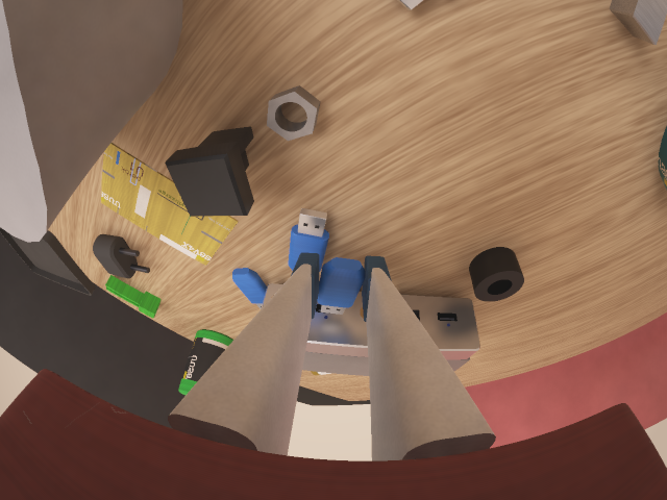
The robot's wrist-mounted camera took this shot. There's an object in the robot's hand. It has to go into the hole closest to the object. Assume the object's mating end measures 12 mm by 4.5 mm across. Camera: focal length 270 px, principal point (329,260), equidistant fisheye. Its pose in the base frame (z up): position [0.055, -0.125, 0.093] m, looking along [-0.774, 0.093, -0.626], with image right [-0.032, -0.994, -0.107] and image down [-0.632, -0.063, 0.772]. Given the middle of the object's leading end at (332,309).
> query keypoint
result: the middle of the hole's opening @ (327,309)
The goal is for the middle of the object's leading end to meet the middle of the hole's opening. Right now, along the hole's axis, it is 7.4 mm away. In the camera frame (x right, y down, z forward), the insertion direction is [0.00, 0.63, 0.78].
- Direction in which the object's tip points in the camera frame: [-0.12, 0.56, 0.82]

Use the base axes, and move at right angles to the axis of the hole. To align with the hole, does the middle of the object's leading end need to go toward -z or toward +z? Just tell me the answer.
-z
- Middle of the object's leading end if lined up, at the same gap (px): (326,302)
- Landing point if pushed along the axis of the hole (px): (331,316)

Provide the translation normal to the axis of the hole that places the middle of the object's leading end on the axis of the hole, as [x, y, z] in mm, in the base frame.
[0.1, 3.2, -4.2]

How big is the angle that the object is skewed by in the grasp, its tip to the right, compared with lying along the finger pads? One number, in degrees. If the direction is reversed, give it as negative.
-7

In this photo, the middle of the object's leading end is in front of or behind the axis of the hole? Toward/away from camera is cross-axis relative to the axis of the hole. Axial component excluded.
In front

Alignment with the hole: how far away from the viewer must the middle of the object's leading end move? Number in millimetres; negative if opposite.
+5
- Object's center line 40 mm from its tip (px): (344,270)

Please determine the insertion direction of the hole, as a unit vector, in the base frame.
[-1.00, 0.03, 0.00]
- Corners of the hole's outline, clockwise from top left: (316,304), (338,306), (337,314), (315,311)

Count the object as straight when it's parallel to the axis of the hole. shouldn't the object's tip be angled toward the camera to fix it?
yes

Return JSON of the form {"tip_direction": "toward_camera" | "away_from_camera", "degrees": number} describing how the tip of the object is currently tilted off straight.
{"tip_direction": "away_from_camera", "degrees": 5}

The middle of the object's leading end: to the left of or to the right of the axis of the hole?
Right

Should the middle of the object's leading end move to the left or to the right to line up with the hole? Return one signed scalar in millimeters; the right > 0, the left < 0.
-3

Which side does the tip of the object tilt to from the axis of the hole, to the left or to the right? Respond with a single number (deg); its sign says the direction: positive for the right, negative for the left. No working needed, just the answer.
-7
